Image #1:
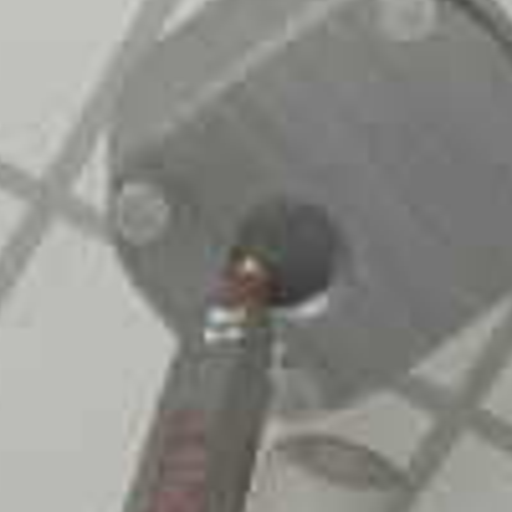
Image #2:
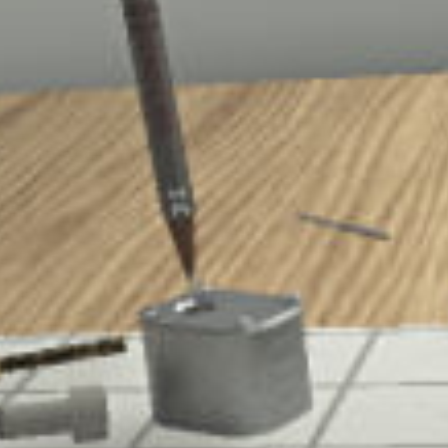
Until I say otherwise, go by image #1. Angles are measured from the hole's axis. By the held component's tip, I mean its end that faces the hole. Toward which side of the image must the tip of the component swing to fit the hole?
Left
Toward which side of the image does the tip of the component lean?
Right
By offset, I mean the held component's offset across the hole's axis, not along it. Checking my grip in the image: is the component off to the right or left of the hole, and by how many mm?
Left, 3.2 mm
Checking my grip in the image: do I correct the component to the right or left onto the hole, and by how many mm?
Right, 3.2 mm
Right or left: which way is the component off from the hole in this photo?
It's off to the left.
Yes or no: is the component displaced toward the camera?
Yes
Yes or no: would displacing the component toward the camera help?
No
